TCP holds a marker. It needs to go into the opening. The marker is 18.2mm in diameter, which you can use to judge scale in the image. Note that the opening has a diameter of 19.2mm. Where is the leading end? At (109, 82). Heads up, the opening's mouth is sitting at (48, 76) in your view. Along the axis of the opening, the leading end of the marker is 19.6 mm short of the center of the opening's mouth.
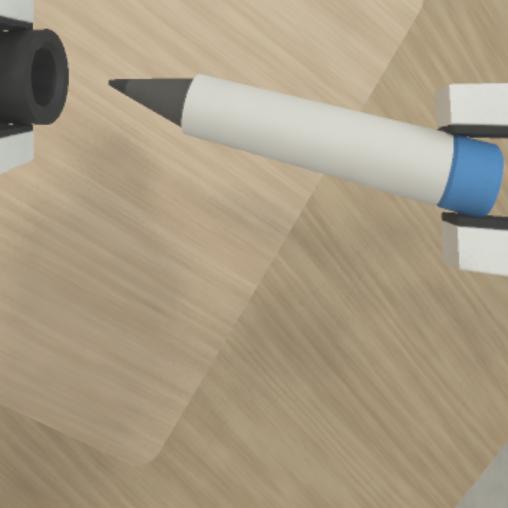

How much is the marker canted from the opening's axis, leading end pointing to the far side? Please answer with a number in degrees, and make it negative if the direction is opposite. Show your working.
If it were straight, the marker would be seen about 69° from end-on
It's seen about 68° from end-on
Its tail end leans 69 - 68 = 1° to the near side, so its leading end points to the far side
Final answer: 1
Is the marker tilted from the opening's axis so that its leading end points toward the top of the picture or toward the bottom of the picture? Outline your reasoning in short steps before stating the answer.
Leading end at (109, 82)
50 mm back along its center line: (271, 124)
If it were straight, that would be at (276, 82)
The difference has a component of 42.1 px toward the bottom of the picture
At about 3.61 px/mm, that's 42.1 / 3.61 = 11.7 mm
Its tail end leans asin(11.7 / 50) = 14° that way, so its leading end points toward the top of the picture
Final answer: Up
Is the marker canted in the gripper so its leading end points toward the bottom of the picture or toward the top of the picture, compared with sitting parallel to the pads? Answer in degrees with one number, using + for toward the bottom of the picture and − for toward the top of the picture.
-14
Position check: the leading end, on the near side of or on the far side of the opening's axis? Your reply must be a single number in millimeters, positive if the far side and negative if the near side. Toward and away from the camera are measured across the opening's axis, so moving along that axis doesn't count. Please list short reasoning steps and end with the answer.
Leading end at (109, 82), opening at (48, 76)
Gap along the axis ≈ 19.6 mm
Pushed straight in, it lands at (53, 82)
Its miss has a component of 4.7 px to the far side
Scale that way ≈ 1.41 px/mm
Offset = 4.7 / 1.41 = 3.3 mm
Final answer: 3.3
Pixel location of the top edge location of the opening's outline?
(48, 47)
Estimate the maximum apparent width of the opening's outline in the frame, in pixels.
59
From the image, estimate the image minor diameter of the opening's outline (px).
27
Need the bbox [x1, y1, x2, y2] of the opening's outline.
[34, 47, 61, 106]
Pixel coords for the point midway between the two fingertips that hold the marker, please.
(446, 173)
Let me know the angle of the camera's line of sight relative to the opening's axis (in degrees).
63
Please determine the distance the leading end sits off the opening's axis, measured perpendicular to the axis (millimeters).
3.8
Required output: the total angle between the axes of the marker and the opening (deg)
14
